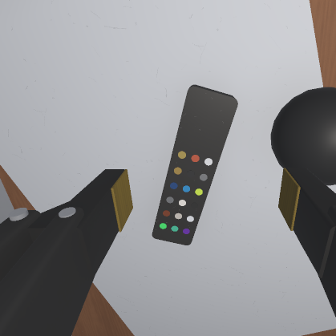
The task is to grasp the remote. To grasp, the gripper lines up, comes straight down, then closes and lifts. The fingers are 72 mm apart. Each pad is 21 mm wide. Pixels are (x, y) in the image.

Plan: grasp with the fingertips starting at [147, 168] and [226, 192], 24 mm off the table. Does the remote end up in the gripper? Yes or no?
No
